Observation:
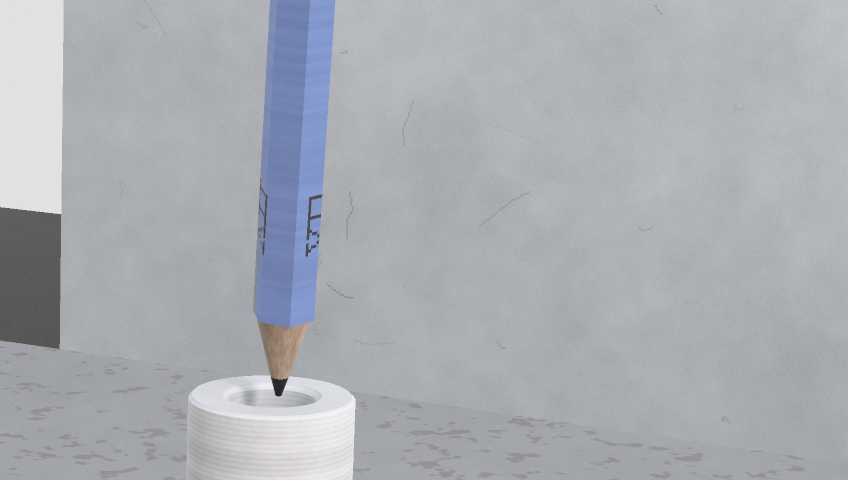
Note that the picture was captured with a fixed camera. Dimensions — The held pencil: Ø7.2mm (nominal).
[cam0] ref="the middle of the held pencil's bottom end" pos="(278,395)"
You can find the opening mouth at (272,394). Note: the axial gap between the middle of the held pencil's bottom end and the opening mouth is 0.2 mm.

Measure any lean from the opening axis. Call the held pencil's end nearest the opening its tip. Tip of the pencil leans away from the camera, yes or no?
Yes

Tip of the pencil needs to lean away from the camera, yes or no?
No

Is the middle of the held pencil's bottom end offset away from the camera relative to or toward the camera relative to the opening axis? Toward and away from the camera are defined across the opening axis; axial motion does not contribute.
Toward

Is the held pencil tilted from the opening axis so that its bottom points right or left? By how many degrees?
Left, 2°

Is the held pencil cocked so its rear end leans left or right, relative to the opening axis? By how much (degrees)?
Right, 2°

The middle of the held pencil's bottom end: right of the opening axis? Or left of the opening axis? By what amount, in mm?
Right, 0.7 mm

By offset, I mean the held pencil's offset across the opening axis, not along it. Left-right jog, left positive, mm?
0.7 mm

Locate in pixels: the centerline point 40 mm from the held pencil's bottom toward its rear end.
(299,53)

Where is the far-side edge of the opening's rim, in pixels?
(272,384)

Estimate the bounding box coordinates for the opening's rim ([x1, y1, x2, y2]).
[228, 384, 315, 406]

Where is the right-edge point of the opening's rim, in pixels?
(316,395)

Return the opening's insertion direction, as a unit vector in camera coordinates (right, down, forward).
[-0.04, 0.98, 0.17]

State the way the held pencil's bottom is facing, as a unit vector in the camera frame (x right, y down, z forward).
[-0.08, 0.93, 0.35]

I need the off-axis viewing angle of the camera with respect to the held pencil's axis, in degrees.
65°

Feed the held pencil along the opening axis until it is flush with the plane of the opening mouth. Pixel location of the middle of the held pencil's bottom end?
(278,397)

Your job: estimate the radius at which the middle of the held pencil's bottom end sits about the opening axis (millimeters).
1.1 mm
